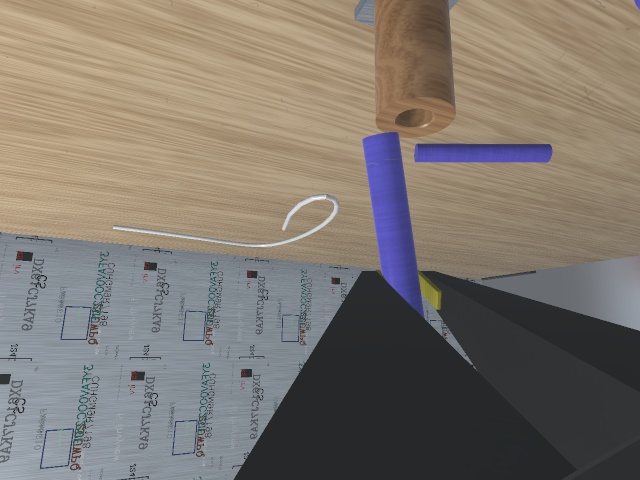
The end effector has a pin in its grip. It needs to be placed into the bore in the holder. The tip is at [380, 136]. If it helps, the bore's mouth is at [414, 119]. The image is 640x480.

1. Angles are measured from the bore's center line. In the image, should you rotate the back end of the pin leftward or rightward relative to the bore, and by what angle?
Leftward, 6°

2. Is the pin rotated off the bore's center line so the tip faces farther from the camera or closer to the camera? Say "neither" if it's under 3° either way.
closer

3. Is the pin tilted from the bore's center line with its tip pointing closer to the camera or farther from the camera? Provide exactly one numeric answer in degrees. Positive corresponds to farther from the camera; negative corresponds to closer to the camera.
-19

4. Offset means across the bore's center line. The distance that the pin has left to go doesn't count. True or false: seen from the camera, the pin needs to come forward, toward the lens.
False

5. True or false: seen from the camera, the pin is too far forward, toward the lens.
True

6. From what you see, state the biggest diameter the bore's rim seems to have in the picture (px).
38 px

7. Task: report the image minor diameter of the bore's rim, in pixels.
18 px

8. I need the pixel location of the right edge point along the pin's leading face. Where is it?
[398, 133]

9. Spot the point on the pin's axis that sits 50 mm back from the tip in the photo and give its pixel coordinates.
[402, 290]

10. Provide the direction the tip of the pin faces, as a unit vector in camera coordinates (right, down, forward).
[-0.16, -0.99, -0.07]

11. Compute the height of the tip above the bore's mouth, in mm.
7.6 mm

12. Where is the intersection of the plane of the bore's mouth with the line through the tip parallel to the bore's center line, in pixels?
[379, 114]

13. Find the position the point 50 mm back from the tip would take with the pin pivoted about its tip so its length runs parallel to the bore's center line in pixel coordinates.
[382, 295]
